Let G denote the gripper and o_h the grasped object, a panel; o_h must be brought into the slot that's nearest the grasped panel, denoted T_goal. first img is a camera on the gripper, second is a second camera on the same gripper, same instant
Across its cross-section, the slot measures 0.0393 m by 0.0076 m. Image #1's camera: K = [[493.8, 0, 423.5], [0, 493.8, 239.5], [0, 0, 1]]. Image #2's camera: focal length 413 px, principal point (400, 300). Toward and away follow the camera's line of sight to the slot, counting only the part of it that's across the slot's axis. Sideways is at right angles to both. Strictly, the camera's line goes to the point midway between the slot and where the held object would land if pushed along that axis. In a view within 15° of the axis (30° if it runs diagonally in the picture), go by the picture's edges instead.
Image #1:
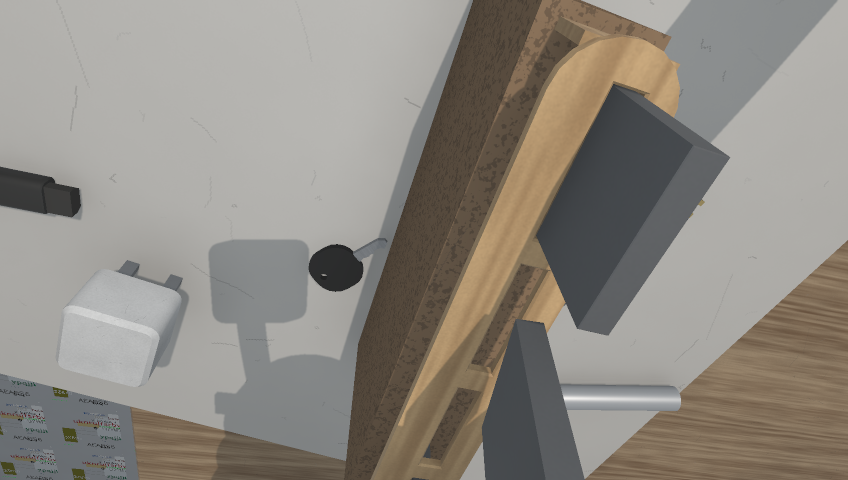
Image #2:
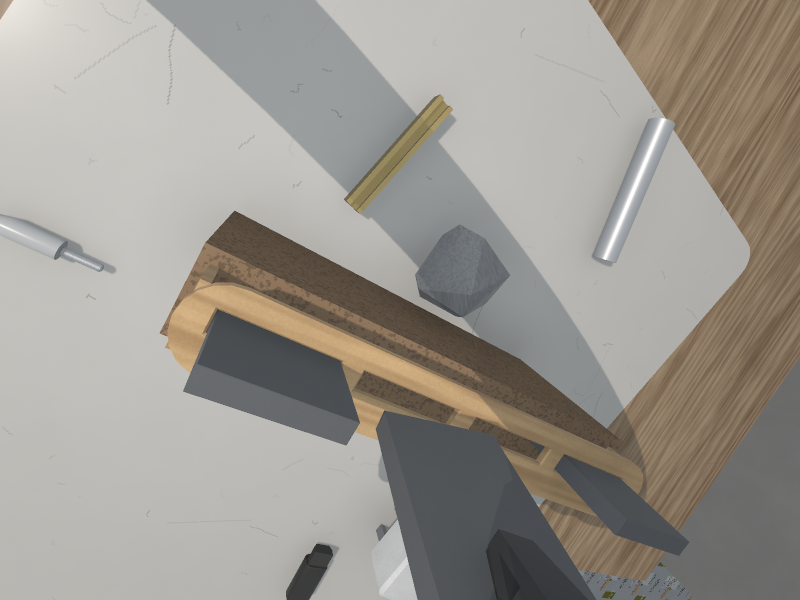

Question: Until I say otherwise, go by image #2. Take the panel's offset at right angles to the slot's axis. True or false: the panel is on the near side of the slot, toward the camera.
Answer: False
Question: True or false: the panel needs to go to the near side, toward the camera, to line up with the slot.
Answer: True
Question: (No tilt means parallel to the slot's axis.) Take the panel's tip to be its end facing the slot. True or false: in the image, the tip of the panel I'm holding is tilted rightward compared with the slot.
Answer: True
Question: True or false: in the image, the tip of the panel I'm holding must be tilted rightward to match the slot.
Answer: False
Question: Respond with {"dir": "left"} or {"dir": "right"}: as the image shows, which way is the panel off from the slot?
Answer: {"dir": "right"}
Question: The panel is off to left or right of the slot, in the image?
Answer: Right
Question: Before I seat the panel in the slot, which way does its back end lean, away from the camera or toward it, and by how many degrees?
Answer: Away from the camera, by 2 degrees.
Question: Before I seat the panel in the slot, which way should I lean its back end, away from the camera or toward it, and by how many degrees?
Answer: Toward the camera, by 2 degrees.
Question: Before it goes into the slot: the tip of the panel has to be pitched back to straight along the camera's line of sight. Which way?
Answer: Away from the lens
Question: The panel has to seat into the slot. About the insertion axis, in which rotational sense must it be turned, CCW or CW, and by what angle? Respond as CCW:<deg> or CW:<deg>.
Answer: CW:9
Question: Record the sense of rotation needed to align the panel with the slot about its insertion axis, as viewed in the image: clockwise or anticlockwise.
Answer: clockwise
